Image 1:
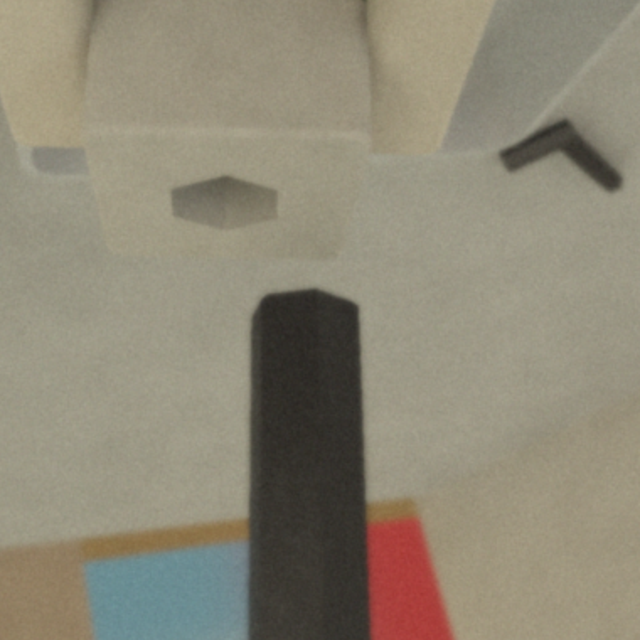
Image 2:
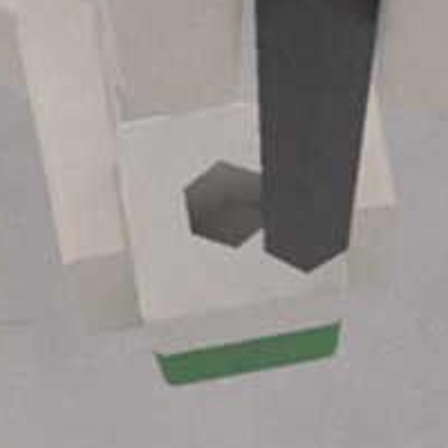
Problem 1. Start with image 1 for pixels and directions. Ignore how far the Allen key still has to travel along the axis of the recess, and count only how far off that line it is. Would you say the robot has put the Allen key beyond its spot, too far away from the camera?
Yes

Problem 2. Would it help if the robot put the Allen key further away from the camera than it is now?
No

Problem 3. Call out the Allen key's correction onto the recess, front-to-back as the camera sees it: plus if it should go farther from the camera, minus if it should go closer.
-5.7 mm

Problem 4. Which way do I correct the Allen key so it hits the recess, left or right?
left

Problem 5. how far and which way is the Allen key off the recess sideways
5.6 mm right

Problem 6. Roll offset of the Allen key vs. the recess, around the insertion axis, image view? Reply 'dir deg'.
cw 9
